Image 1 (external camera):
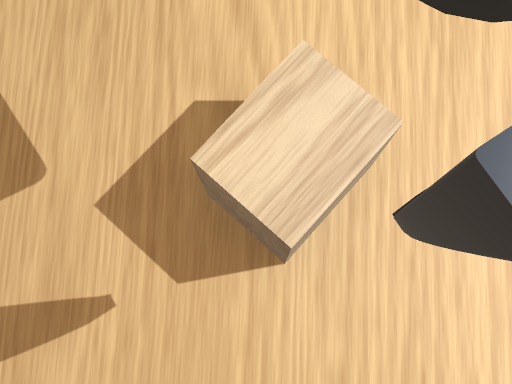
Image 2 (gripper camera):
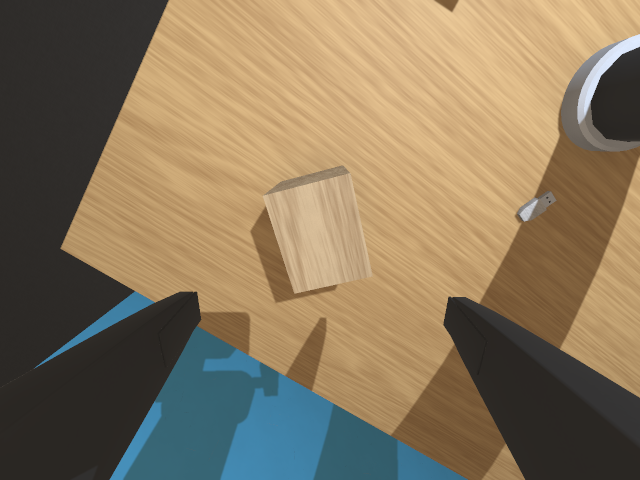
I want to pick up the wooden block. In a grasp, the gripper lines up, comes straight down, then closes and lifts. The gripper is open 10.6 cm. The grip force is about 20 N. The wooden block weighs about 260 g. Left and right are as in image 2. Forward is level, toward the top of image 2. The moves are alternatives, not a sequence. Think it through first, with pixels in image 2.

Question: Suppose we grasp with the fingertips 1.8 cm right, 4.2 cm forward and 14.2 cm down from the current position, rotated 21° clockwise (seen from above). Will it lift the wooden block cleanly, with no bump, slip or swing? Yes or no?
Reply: Open fingertips: [287, 152] and [399, 197]
Their height above the table: 3.5 cm
Way in: clear.
The fingers overlap it by 5.0 cm from their tips.
They meet a corner or a slope.
That's too steep for friction to hold.
Answer: No

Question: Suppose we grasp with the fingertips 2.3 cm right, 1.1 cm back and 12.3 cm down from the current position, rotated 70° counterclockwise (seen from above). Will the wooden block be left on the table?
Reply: Open fingertips: [327, 290] and [375, 182]
Their height above the table: 5.3 cm
Way in: clear.
The fingers overlap it by 3.1 cm from their tips.
They meet a corner or a slope.
That's too steep for friction to hold.
Answer: Yes.

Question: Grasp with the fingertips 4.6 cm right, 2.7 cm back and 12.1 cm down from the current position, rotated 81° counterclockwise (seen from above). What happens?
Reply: Open fingertips: [361, 309] and [390, 198]
Their height above the table: 5.5 cm
Way in: clear.
The fingers overlap it by 2.9 cm from their tips.
They meet a corner or a slope.
That's too steep for friction to hold.
Answer: It slips out as the fingers close.

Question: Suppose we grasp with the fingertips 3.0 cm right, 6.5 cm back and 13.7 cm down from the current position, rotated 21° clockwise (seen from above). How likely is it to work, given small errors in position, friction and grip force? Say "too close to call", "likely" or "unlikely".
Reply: Open fingertips: [303, 269] and [402, 305]
Their height above the table: 3.9 cm
Way in: a finger hits the wooden block at [298, 292].
Answer: unlikely

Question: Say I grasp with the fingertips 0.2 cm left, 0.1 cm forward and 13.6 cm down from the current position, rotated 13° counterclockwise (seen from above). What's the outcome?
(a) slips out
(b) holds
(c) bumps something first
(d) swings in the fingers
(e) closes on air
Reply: Open fingertips: [264, 233] and [379, 210]
Their height above the table: 4.0 cm
Way in: clear.
The fingers overlap it by 4.5 cm from their tips.
Width at the pads: 6.4 cm
Once gripped, the pads press on it head-on.
Weight: about 260 g
Center of mass: [321, 223], 0.3 cm horizontally from the middle of where it's gripped
The pads can hold that.
Answer: b
